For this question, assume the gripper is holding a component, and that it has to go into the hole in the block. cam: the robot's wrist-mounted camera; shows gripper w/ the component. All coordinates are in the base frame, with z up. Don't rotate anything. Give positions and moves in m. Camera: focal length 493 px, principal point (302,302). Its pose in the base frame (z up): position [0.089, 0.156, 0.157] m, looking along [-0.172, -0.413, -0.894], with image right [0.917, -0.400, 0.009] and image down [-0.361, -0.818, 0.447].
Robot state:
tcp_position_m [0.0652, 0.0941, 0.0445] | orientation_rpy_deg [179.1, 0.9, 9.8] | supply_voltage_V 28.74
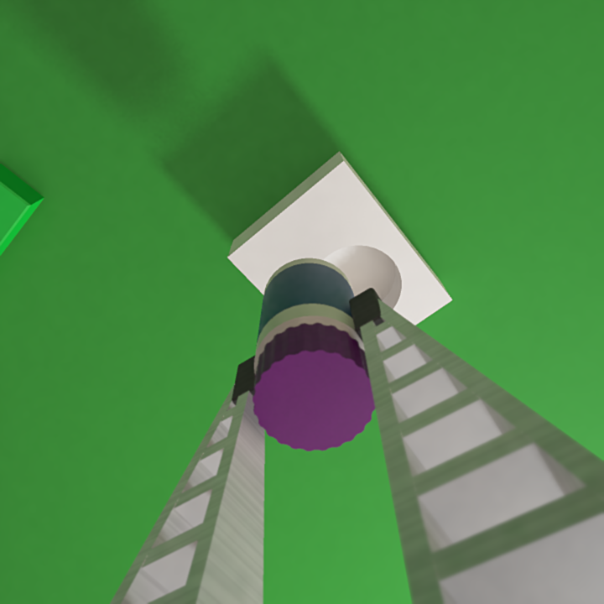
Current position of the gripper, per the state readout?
[0.0652, 0.0941, 0.0445]

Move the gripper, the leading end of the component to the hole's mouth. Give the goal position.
[0.0789, 0.0824, 0.0265]

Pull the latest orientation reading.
[179.1, 0.9, 9.8]

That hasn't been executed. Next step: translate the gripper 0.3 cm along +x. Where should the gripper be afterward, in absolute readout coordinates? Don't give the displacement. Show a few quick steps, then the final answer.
Now at [0.0652, 0.0941, 0.0445]
Move by [0.0030, 0.0000, 0.0000]
x: 0.0652 + 0.0030 = 0.0682
y: 0.0941 + 0.0000 = 0.0941
z: 0.0445 + 0.0000 = 0.0445
Final answer: [0.0682, 0.0941, 0.0445]
